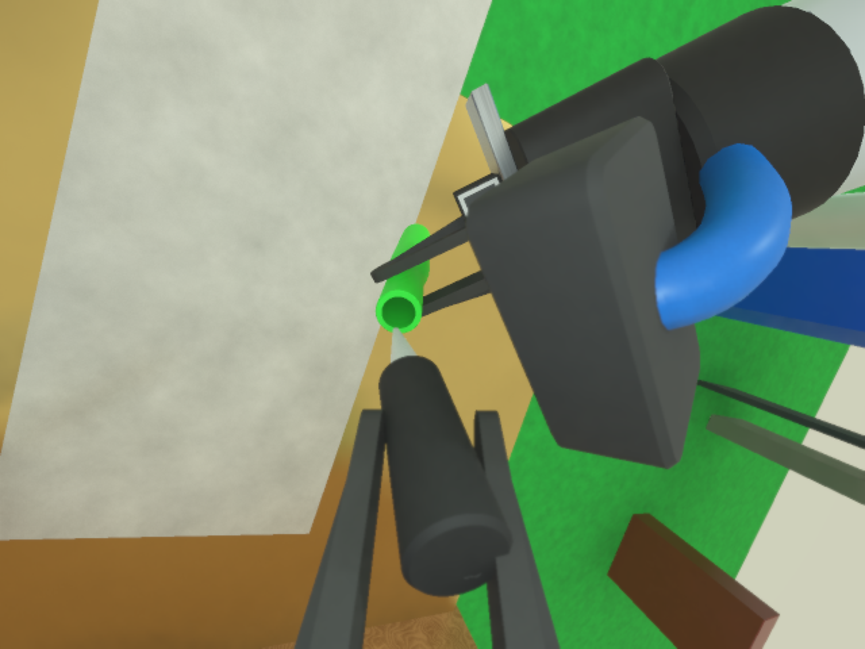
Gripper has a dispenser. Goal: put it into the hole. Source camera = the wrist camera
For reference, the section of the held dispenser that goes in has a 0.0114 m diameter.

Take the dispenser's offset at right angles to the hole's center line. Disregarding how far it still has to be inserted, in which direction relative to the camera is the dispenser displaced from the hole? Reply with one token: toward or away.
away

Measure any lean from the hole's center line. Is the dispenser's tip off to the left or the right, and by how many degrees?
The left, 11°

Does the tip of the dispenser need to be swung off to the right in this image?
Yes.

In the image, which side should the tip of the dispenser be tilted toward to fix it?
Right
